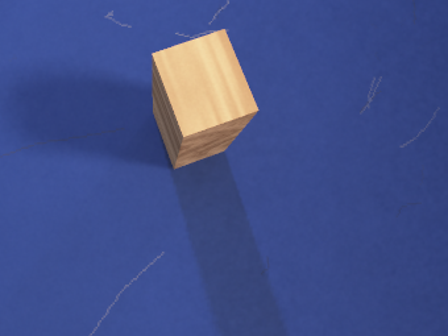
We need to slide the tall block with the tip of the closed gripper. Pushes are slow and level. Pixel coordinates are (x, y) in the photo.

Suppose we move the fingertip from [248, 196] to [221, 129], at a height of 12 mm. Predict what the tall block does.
It slides, and turns counterclockwise by about 35° (seen from above).
